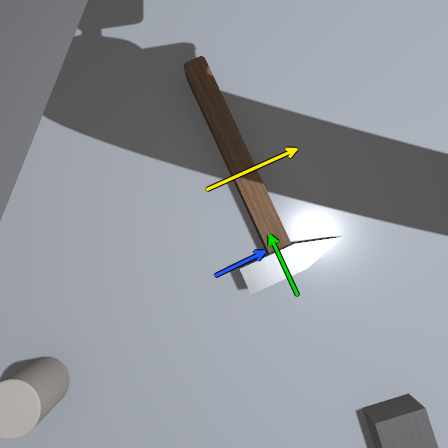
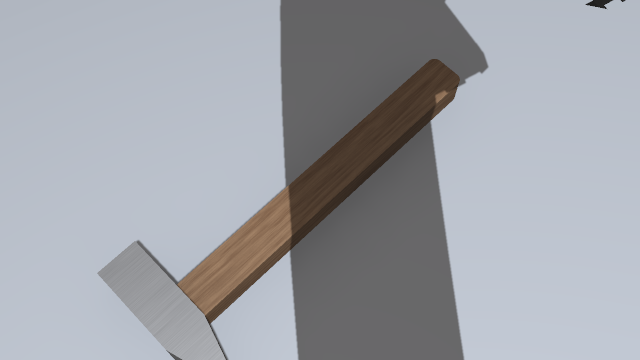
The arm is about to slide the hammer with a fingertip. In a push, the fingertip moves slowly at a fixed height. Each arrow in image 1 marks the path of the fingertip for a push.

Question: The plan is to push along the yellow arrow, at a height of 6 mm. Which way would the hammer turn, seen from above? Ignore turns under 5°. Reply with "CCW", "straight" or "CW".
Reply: CW
